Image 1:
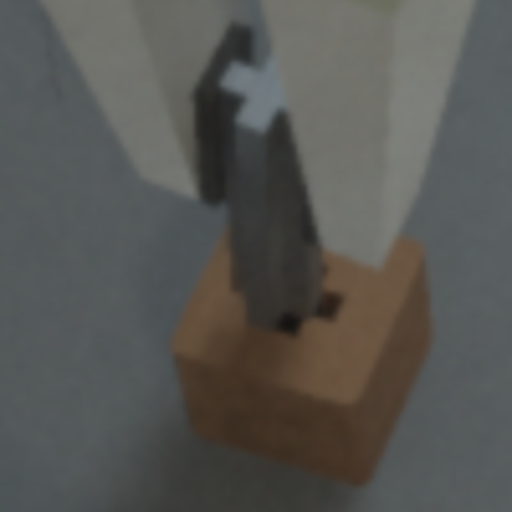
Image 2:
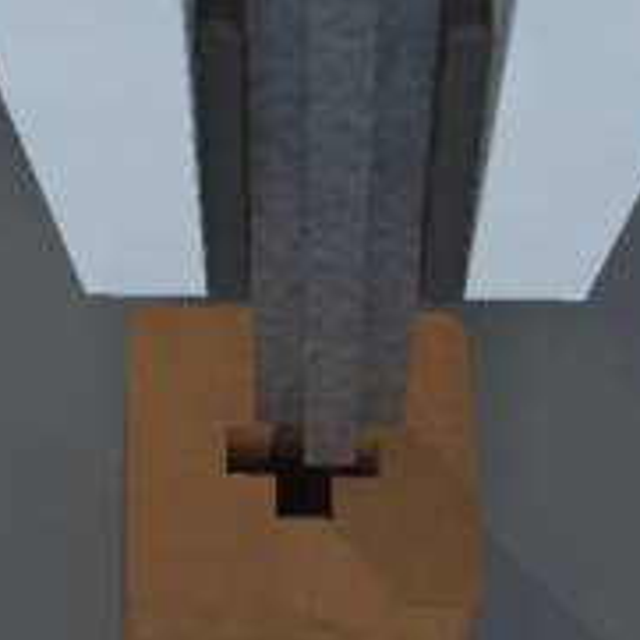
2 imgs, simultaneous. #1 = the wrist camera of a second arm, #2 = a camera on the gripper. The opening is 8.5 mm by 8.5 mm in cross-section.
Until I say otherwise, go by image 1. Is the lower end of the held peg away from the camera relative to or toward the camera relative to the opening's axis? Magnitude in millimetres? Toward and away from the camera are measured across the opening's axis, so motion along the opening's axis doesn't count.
Toward, 0.8 mm
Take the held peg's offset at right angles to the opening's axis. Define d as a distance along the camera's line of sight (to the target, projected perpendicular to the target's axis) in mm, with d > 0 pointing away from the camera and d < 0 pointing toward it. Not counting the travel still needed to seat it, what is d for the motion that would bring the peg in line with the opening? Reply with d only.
0.8
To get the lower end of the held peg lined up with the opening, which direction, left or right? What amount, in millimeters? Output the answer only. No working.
Right, 2.0 mm
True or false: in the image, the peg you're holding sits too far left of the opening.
True
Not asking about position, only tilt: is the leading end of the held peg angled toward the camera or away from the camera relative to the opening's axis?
Away
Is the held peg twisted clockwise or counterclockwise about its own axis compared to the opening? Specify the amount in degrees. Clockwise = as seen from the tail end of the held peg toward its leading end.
Clockwise, 2.1°
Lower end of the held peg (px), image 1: (276, 294)
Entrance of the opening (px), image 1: (298, 296)
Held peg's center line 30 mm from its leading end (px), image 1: (270, 123)
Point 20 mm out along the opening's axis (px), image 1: (278, 180)
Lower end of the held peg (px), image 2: (329, 401)
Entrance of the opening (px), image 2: (302, 451)
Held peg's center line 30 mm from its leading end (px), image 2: (341, 17)
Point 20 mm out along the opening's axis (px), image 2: (342, 228)
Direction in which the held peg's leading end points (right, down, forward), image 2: [0.00, 0.48, 0.88]
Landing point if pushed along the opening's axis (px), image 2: (324, 425)
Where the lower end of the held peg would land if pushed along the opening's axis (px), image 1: (279, 307)
